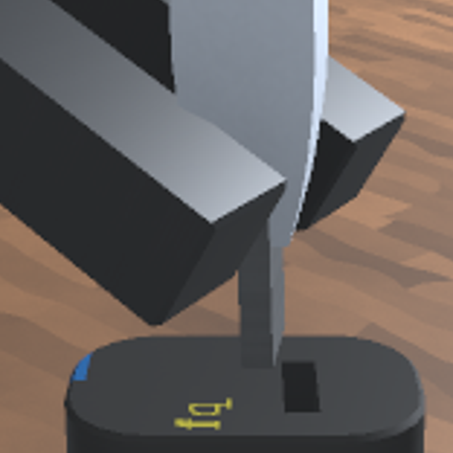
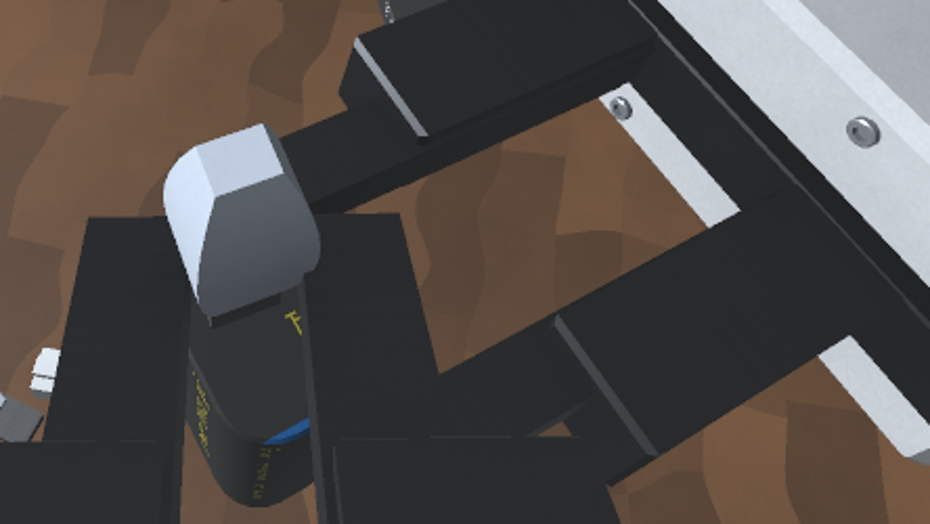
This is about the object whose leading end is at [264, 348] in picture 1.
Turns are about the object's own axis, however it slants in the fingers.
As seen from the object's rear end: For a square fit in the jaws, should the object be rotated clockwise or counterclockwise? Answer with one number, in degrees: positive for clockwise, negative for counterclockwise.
+20
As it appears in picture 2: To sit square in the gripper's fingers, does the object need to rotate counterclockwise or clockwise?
clockwise
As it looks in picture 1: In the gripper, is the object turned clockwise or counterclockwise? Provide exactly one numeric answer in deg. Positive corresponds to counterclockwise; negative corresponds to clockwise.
+20
